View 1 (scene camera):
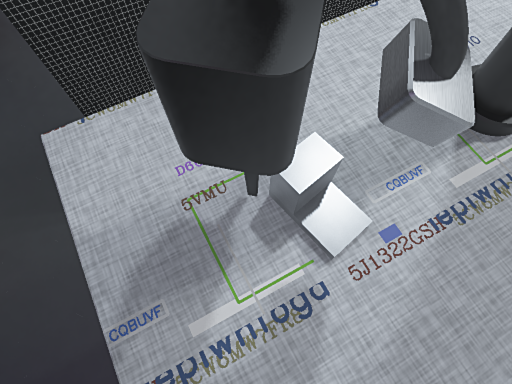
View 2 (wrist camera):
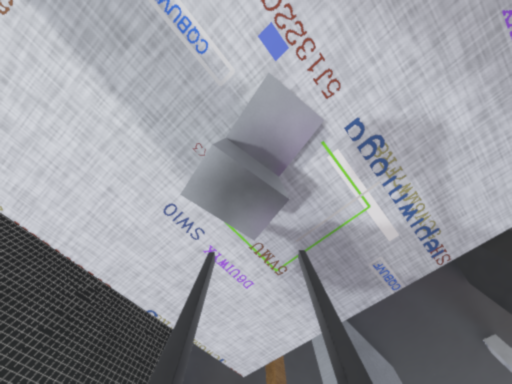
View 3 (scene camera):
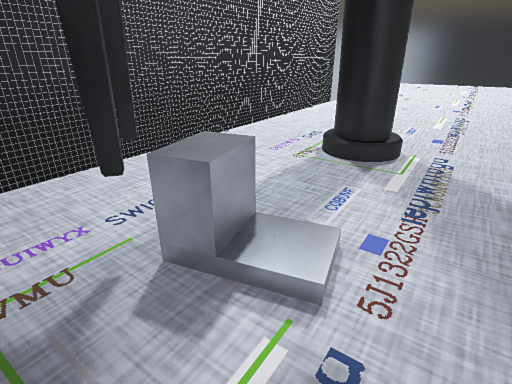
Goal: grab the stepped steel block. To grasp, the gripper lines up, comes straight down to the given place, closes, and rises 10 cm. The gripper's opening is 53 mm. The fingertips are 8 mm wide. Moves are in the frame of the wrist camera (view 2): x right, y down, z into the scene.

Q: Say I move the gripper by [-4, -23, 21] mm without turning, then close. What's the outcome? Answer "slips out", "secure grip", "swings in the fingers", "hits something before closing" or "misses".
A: slips out
